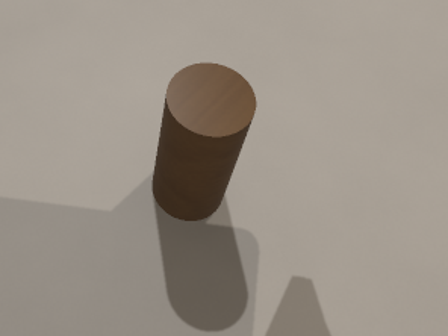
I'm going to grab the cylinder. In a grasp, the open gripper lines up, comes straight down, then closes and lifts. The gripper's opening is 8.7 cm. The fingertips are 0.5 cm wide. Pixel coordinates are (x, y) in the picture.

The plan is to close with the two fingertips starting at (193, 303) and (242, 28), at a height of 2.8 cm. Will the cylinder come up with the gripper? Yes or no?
Yes
